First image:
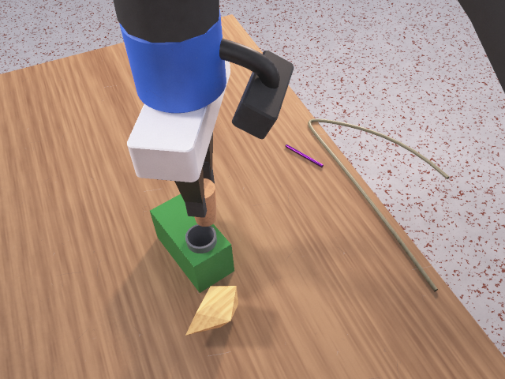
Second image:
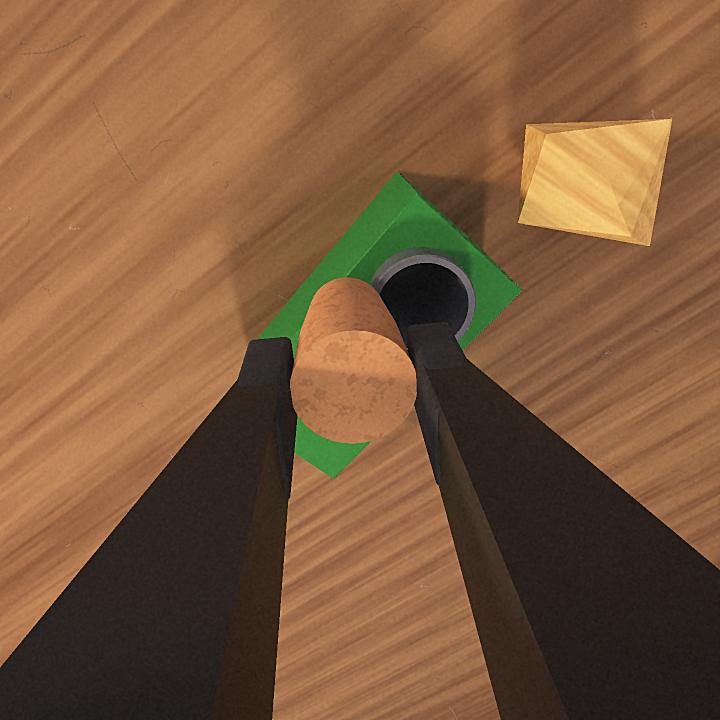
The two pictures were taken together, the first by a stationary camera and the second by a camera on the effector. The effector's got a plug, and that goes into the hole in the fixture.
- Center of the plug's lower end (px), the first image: [205, 218]
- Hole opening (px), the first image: [200, 235]
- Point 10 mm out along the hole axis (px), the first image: [199, 229]
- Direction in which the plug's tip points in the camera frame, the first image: [0.04, 0.66, 0.75]
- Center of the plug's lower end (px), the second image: [346, 313]
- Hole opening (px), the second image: [422, 307]
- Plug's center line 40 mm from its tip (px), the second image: [353, 381]
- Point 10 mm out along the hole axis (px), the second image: [428, 321]
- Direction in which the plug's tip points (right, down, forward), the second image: [-0.04, -0.44, 0.90]
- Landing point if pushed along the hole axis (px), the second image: [346, 313]
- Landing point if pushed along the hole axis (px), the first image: [205, 218]
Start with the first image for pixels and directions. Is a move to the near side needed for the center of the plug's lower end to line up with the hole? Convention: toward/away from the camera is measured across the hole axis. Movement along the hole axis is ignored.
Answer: Yes
